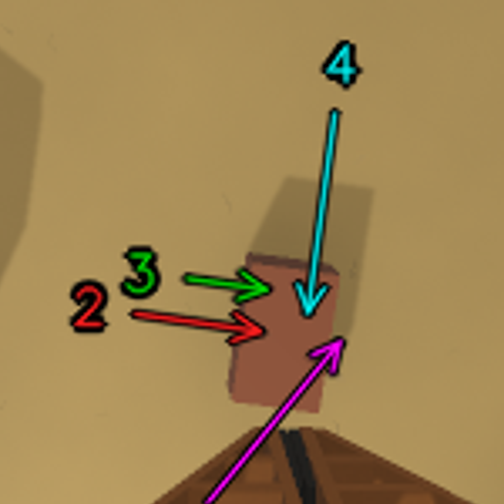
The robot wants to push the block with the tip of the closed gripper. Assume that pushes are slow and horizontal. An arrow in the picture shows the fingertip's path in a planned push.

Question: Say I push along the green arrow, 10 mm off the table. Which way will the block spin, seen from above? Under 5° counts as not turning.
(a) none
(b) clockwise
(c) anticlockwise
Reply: b
